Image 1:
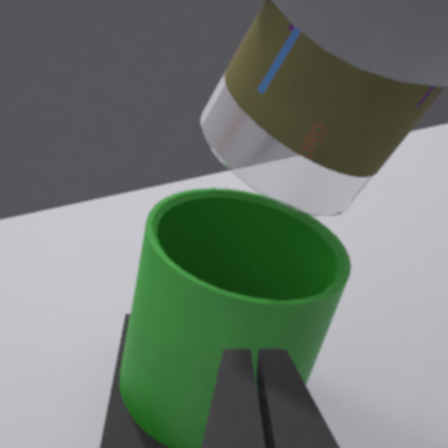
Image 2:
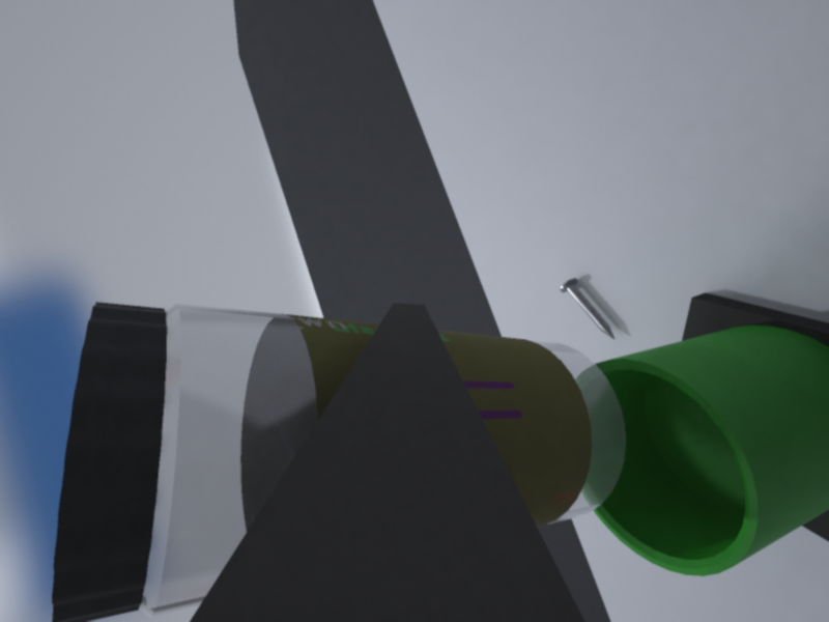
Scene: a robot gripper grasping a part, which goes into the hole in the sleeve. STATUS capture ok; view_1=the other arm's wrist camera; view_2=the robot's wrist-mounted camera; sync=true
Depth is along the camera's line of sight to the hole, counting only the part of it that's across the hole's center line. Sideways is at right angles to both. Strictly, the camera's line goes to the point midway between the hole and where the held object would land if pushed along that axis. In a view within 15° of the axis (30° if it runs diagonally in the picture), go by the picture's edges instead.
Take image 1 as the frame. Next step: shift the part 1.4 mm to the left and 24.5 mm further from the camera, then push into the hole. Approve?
No. That move goes the wrong way. Swing the part's tail end 17 degrees to the left, pivoting on its leading end. Move the part 1.4 mm to the left and 24.5 mm nearer to the camera. Then guide it straight in.

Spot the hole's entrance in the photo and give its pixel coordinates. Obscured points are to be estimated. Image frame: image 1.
[249, 238]

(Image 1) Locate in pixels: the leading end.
[275, 160]

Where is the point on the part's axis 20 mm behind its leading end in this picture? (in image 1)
[305, 115]

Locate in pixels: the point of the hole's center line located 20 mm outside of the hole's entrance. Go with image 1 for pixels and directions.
[263, 188]

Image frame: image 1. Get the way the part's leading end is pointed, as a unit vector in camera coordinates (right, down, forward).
[-0.45, 0.69, 0.57]

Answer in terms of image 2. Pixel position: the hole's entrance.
[638, 462]

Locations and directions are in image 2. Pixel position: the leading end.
[547, 426]

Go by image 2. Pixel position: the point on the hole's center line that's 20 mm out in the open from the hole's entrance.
[595, 478]

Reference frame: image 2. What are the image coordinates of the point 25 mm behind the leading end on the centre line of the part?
[498, 429]

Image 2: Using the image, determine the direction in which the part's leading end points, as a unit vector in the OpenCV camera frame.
[0.84, 0.09, 0.53]

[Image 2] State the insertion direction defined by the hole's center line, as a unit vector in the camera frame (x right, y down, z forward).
[0.91, -0.16, 0.38]

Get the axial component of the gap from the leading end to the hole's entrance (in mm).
20.2

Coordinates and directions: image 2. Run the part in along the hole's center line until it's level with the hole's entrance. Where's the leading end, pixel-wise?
[587, 413]

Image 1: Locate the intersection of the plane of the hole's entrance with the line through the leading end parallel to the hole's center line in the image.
[261, 208]

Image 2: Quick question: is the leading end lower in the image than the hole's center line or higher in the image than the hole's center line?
Higher

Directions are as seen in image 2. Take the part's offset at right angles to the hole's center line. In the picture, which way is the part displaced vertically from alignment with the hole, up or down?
Up

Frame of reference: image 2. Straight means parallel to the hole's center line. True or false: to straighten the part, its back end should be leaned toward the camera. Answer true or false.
false

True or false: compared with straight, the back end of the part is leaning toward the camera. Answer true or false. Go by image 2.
true

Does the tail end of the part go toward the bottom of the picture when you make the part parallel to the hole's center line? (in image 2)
Yes

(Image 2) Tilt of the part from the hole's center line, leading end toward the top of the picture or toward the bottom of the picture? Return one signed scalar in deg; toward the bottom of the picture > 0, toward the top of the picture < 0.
8

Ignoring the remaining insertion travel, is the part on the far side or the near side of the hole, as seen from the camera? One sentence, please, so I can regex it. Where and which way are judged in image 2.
It is on the far side.

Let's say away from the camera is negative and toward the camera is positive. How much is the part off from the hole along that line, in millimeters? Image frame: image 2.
-12.2 mm
